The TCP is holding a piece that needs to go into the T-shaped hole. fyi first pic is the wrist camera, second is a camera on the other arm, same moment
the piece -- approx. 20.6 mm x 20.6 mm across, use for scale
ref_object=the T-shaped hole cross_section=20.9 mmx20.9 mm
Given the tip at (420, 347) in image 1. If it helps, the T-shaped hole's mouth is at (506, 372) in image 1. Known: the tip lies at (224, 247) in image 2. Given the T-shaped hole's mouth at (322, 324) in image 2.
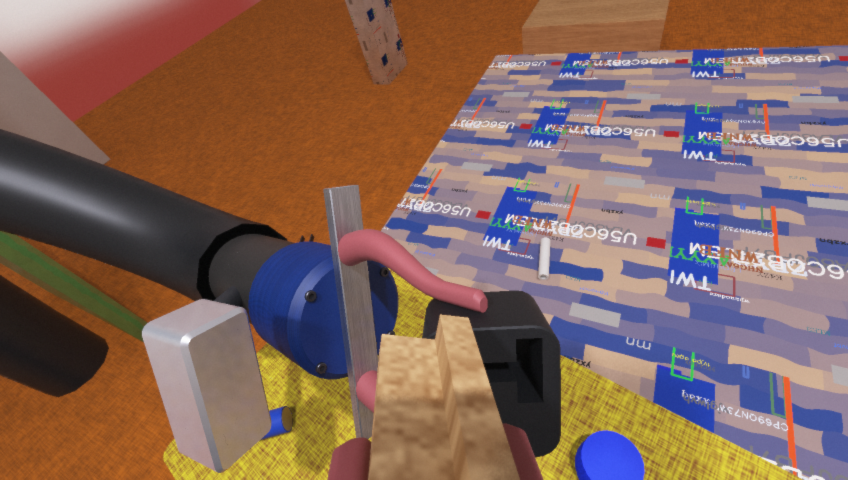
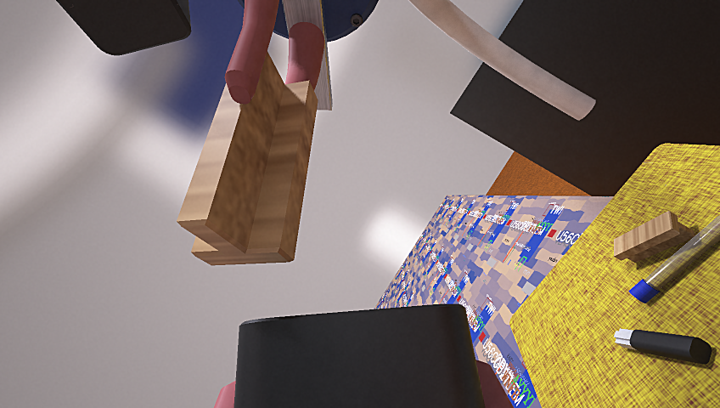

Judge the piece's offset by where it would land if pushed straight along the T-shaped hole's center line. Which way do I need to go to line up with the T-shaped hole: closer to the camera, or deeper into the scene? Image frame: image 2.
Deeper into the scene.
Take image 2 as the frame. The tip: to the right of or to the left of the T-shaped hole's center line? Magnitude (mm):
Left, 21 mm
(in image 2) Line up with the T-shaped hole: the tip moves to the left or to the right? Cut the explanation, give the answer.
Right
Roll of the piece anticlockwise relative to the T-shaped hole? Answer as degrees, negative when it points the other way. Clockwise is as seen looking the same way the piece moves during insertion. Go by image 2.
-14
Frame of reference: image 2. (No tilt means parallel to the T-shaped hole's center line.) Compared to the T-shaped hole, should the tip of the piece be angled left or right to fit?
Right.
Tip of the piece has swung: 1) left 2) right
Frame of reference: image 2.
1
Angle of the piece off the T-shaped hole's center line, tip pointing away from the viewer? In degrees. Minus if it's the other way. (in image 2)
-4
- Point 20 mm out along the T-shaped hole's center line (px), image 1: (518, 416)
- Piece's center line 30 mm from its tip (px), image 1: (428, 443)
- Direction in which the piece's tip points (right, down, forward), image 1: [-0.06, -0.33, 0.94]
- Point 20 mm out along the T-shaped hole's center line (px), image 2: (319, 246)
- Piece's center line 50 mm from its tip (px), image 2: (270, 76)
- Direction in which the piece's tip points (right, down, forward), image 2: [-0.04, 0.86, -0.50]
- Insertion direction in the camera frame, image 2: [0.08, 0.91, -0.40]
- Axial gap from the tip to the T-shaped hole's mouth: 14 mm
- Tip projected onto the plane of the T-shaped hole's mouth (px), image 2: (217, 322)
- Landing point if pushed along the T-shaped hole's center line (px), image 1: (424, 323)
